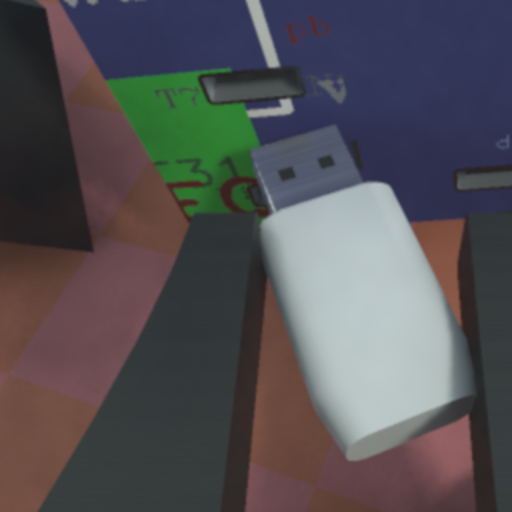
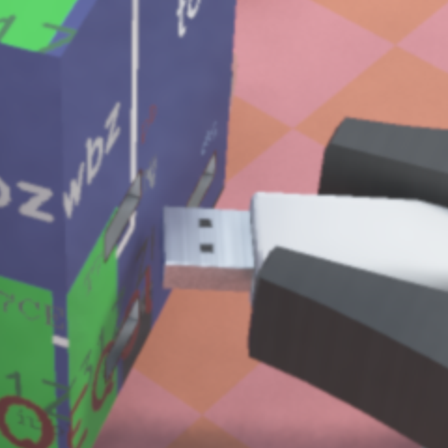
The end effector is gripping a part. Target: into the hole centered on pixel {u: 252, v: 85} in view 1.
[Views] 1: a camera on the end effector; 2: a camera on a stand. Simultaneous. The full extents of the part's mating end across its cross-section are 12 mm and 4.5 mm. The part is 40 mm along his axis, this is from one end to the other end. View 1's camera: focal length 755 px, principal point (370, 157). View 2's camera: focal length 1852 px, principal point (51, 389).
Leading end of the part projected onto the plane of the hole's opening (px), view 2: (133, 238)
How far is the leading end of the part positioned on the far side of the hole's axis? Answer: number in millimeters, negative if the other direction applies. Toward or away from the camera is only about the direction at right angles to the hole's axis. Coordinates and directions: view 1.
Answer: 6.6
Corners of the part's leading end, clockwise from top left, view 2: (162, 205), (164, 262), (160, 288), (159, 231)
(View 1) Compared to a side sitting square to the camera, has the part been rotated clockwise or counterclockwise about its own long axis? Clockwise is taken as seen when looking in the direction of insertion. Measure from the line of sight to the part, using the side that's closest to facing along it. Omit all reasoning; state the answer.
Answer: Clockwise
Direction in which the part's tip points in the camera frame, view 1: [-0.37, -0.74, 0.56]
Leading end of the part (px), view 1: (294, 146)
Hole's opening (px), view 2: (122, 215)
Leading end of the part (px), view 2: (161, 246)
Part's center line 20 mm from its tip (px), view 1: (346, 268)
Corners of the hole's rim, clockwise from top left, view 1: (201, 77), (295, 68), (302, 94), (212, 102)
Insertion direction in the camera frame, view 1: [0.00, -0.78, 0.62]
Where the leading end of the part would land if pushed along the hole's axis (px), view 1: (295, 123)
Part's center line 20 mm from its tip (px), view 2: (311, 254)
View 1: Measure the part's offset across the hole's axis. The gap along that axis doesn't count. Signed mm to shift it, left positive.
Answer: 6.2 mm
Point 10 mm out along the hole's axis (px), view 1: (244, 145)
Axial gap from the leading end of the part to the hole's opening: 4.0 mm
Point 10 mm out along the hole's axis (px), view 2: (196, 235)
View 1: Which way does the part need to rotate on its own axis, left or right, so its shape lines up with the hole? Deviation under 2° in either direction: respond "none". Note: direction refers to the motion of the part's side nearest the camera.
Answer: Left
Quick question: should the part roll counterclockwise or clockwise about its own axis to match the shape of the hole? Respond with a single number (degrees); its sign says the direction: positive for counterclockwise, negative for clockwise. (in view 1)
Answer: 7
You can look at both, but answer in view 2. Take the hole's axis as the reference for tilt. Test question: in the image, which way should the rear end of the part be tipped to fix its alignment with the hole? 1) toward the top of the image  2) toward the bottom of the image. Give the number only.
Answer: 2
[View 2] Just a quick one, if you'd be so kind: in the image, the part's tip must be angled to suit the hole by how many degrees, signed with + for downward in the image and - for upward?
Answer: -13°
